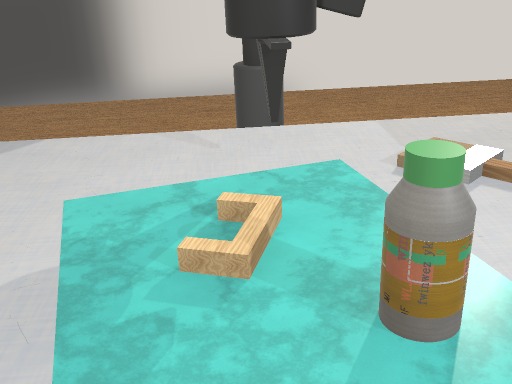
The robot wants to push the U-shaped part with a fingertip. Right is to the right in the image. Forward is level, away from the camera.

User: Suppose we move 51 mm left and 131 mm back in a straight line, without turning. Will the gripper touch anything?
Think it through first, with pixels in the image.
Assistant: Path of the gripper's tip: [273, 120] to [209, 172]
Height above the table: 45 mm to 45 mm
Nothing is in the way.
Answer: No.
